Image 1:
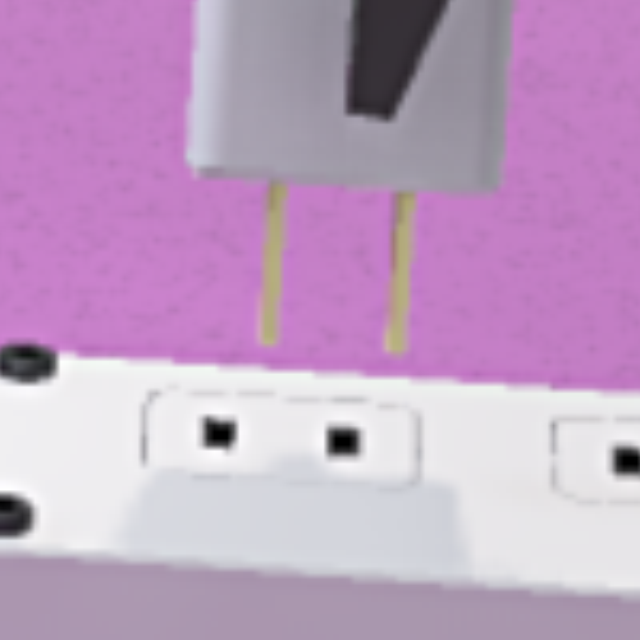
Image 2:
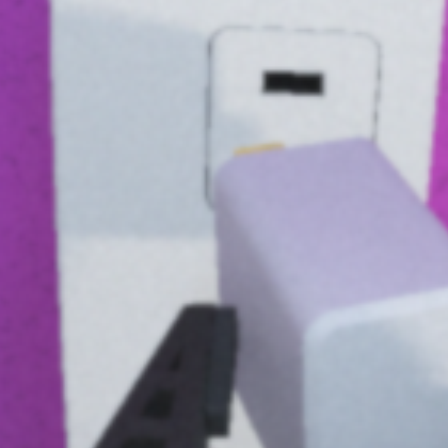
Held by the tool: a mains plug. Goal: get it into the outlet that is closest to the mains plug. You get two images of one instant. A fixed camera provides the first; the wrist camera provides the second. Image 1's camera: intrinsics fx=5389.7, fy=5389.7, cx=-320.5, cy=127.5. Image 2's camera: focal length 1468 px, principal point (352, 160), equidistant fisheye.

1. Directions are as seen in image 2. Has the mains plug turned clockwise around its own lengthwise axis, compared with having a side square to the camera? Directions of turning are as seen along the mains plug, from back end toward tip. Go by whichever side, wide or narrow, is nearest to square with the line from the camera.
yes

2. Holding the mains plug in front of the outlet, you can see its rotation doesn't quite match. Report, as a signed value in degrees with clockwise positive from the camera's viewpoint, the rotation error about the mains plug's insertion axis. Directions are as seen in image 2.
-3.7 degrees

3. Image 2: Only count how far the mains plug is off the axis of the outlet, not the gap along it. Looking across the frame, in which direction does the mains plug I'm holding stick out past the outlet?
To the left.

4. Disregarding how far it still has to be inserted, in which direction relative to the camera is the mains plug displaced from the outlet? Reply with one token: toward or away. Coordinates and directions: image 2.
away

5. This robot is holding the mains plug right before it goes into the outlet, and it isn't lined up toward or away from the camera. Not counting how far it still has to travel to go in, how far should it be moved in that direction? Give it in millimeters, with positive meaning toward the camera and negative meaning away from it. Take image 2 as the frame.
+4 mm

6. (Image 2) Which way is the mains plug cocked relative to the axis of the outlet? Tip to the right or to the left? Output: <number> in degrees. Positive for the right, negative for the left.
-18.9

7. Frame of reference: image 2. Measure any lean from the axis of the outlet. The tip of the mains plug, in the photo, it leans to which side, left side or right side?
left
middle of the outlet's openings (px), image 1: (281, 437)
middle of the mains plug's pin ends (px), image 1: (330, 349)
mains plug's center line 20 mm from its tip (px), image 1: (343, 149)
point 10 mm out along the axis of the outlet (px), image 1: (287, 346)
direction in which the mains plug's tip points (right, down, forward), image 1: [-0.06, 1.00, 0.01]
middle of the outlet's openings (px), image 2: (291, 127)
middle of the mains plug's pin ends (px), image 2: (258, 194)
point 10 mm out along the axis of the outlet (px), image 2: (288, 160)
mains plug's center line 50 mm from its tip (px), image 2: (399, 422)
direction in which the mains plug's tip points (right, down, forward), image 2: [-0.33, -0.43, 0.84]
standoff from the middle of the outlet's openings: 11 mm
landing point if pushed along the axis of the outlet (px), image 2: (262, 154)
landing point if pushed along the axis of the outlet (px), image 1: (323, 454)

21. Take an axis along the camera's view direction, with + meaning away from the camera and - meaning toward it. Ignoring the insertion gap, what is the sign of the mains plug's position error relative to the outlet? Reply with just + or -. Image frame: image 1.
-

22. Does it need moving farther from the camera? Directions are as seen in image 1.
Yes.
